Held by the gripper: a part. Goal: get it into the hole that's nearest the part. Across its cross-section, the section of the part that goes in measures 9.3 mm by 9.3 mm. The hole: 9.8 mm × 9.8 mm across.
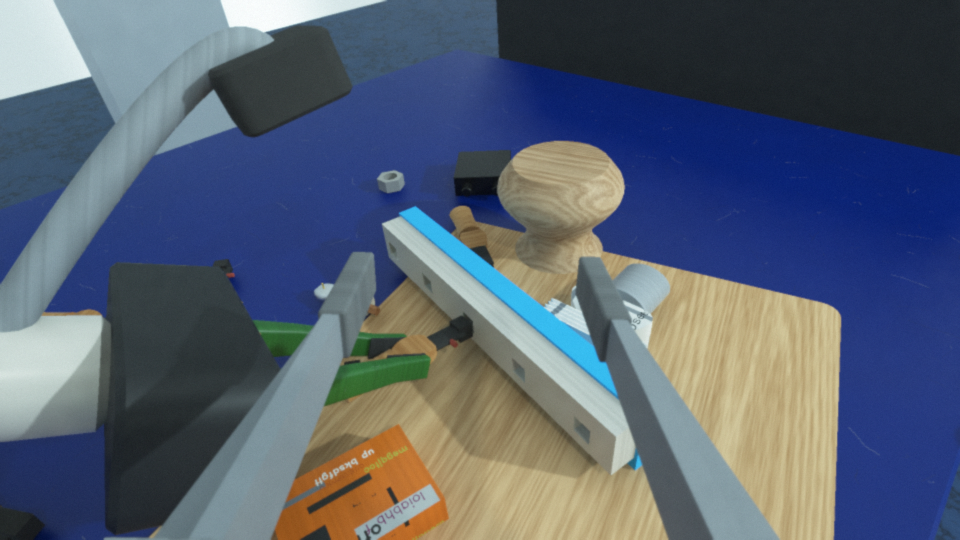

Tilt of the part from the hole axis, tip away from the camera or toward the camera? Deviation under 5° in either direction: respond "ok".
ok

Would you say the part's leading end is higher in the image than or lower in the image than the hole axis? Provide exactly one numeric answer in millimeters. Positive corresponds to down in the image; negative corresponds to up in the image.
1.3

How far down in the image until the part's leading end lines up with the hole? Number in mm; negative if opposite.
-1.3

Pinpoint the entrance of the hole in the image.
[468, 322]

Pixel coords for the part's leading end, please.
[467, 325]

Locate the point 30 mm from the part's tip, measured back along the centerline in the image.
[419, 349]

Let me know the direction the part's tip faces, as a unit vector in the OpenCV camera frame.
[0.81, -0.37, 0.46]

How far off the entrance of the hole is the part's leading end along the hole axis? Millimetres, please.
1.1 mm

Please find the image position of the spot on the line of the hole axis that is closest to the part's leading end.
[466, 323]

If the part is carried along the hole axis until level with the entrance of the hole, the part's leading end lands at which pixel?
[469, 324]

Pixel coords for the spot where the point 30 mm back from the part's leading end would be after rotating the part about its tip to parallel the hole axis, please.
[419, 351]
